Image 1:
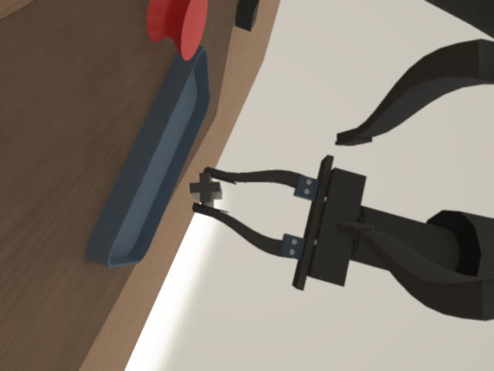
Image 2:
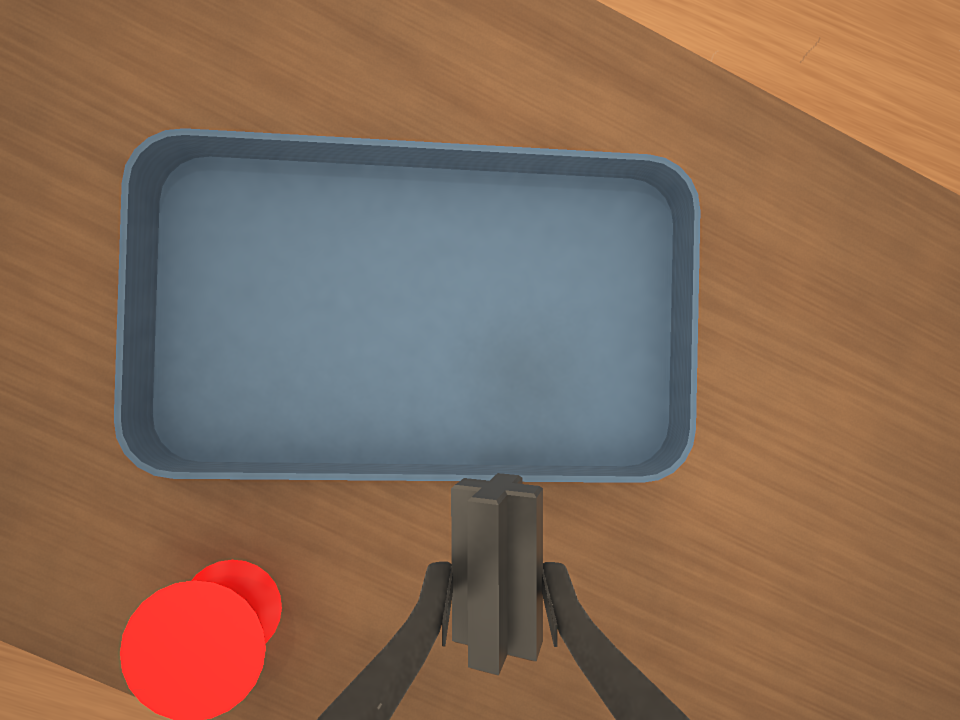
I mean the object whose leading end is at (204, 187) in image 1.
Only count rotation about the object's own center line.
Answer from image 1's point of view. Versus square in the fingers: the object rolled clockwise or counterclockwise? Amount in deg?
counterclockwise, 19°
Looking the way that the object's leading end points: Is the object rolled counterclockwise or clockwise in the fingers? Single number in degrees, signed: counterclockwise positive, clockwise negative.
-19
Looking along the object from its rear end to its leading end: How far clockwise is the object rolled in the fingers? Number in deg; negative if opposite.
19
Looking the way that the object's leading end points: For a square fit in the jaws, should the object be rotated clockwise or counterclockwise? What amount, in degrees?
counterclockwise, 19°
